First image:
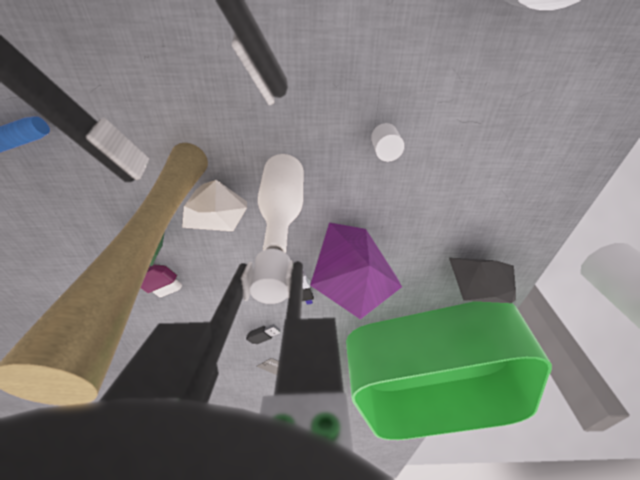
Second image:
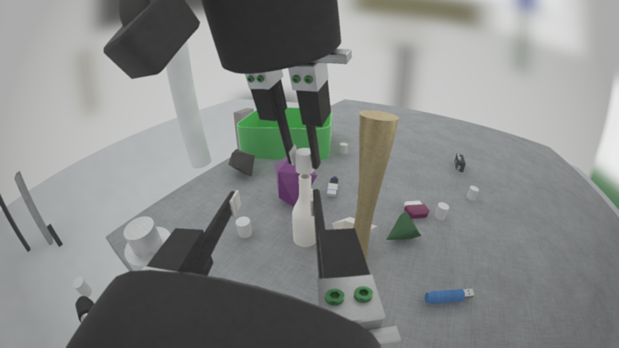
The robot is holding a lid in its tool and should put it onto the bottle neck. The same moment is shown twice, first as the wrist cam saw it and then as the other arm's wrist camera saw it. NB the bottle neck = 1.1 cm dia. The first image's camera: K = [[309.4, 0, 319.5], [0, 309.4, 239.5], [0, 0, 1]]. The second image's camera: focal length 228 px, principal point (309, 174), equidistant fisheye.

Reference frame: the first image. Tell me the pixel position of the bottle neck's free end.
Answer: (274, 252)
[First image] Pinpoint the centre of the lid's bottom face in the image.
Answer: (273, 261)
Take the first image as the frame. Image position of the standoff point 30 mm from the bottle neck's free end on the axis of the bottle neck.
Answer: (268, 302)
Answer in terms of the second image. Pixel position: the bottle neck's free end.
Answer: (304, 176)
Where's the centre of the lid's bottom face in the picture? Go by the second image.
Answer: (304, 170)
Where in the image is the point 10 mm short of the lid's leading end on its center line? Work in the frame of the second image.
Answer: (304, 160)
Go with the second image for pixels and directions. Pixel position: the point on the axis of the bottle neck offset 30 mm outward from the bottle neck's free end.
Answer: (304, 145)
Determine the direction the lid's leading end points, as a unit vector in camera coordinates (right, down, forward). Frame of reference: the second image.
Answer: [-0.01, 0.88, 0.48]
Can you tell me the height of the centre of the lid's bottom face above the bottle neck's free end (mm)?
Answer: 6.3 mm
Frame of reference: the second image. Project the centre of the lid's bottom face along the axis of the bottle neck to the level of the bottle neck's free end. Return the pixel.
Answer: (304, 176)
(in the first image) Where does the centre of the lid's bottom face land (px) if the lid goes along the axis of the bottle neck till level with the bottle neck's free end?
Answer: (274, 252)
